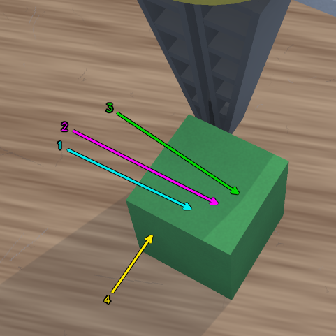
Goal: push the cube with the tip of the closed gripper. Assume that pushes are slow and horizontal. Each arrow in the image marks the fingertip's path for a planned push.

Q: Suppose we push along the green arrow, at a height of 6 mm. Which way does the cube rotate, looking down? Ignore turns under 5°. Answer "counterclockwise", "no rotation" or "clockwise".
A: clockwise
